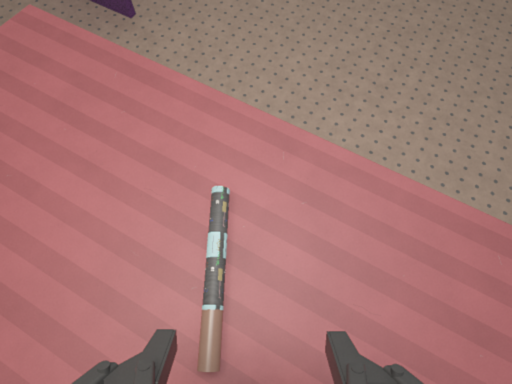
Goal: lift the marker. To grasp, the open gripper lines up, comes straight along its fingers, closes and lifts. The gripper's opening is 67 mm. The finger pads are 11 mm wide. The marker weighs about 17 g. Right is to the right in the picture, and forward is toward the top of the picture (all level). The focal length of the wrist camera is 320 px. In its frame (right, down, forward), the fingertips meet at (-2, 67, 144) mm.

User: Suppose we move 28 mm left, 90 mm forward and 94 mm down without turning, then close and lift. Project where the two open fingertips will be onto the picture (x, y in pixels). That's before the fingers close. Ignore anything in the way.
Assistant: (177, 220) and (258, 221)

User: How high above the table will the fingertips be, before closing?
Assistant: 11 mm

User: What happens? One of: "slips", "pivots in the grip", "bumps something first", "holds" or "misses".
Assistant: holds

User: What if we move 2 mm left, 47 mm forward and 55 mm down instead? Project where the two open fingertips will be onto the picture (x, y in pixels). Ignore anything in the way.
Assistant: (199, 261) and (299, 262)

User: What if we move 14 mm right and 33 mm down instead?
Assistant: (215, 339) and (337, 340)

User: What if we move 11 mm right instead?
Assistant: (200, 339) and (349, 341)

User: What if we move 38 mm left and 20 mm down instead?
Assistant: (110, 339) and (242, 340)
